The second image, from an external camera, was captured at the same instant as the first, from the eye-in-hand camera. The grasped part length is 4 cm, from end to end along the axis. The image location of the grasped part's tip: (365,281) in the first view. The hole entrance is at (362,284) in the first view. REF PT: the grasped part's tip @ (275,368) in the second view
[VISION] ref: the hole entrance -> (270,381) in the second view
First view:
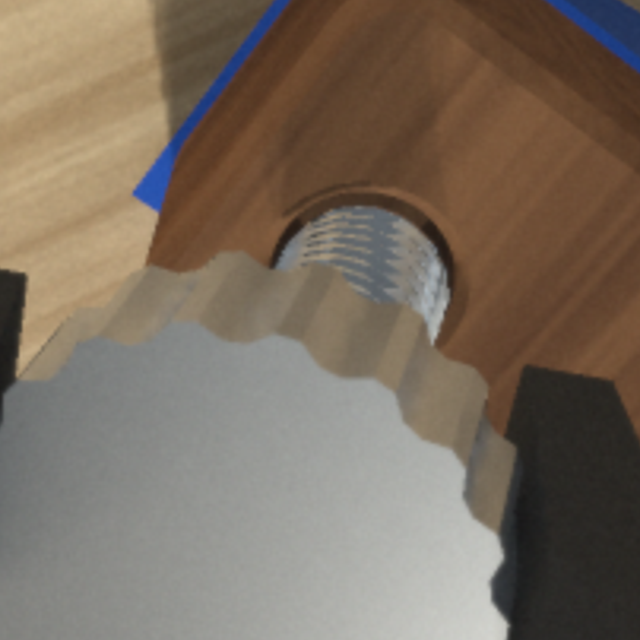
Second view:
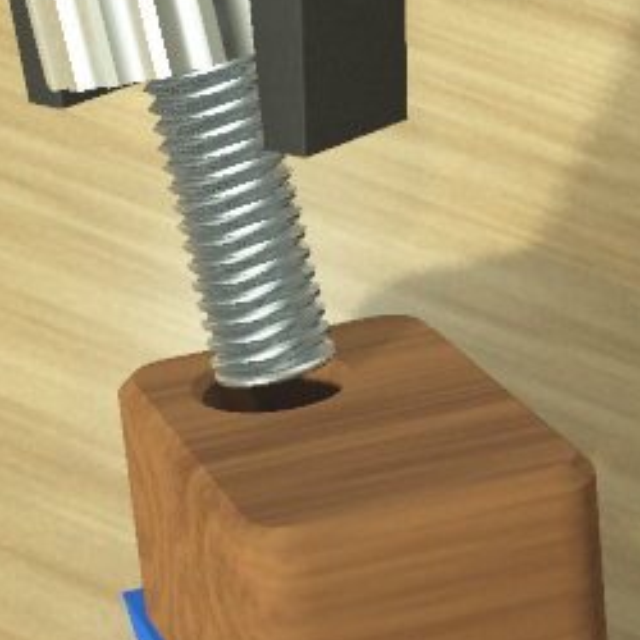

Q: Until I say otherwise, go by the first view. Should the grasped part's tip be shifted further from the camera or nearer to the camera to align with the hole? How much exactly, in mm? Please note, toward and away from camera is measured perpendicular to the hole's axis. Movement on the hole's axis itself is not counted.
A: 0.7 mm further

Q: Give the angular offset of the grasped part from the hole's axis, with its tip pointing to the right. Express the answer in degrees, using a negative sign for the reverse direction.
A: 10

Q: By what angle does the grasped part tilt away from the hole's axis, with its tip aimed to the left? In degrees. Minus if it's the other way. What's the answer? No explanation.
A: -10

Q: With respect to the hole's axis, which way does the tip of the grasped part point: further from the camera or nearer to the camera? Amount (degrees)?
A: 1° further
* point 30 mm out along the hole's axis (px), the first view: (358,503)
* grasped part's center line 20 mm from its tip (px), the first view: (305,407)
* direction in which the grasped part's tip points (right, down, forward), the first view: [0.19, -0.44, 0.88]
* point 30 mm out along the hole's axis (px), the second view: (237,75)
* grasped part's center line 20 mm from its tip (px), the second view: (226,165)
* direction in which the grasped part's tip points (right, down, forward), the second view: [0.25, 0.95, 0.19]
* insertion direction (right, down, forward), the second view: [0.14, 0.94, 0.32]
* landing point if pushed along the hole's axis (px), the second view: (277,379)
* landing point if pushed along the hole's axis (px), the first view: (365,275)

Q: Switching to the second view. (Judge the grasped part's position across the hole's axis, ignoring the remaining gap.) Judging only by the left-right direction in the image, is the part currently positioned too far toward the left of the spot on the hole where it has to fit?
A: No
